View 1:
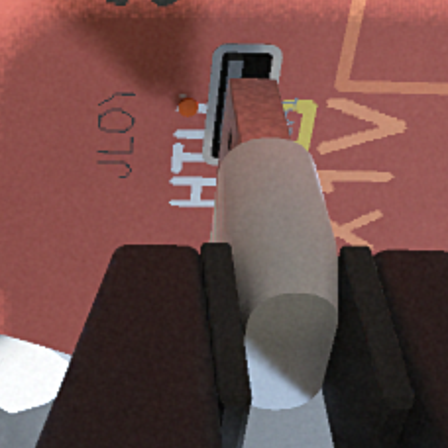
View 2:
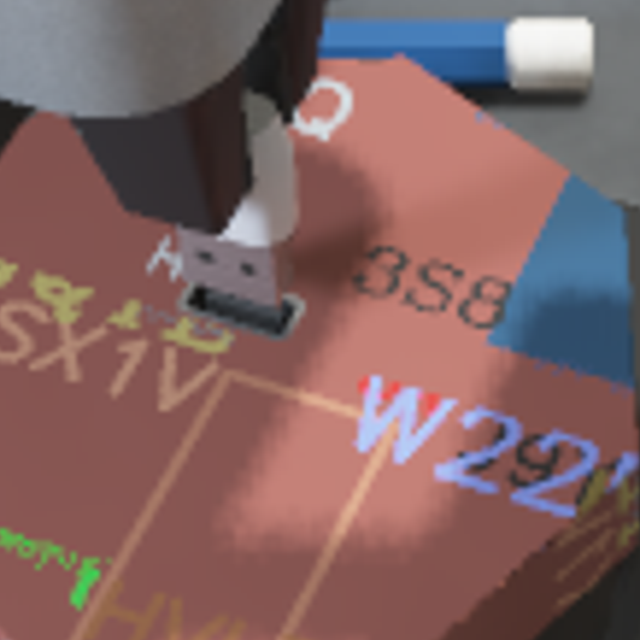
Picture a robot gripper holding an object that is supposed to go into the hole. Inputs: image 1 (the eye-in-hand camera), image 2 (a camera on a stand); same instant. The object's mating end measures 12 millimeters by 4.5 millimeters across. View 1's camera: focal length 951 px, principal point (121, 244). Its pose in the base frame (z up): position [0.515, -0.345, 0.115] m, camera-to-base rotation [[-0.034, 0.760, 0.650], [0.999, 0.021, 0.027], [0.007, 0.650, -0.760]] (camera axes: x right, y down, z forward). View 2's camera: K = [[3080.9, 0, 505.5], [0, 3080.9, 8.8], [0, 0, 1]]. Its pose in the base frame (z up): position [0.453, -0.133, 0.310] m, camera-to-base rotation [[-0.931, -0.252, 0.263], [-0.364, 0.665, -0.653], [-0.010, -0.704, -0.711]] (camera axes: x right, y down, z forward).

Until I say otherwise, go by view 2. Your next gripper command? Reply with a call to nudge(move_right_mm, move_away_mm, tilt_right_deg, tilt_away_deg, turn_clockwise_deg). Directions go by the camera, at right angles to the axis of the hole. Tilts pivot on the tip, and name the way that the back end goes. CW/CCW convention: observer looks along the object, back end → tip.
nudge(0.0, 0.0, 0, 0, 0)
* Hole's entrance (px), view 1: (240, 107)
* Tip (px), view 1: (245, 131)
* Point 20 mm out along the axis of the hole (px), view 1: (265, 236)
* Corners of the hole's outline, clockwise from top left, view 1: (222, 51), (273, 53), (257, 158), (210, 157)
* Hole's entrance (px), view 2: (241, 305)
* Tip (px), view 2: (238, 281)
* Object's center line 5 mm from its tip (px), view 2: (235, 252)
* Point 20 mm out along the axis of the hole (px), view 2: (228, 190)
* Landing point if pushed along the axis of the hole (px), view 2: (241, 305)
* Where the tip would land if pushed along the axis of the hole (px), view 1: (240, 107)
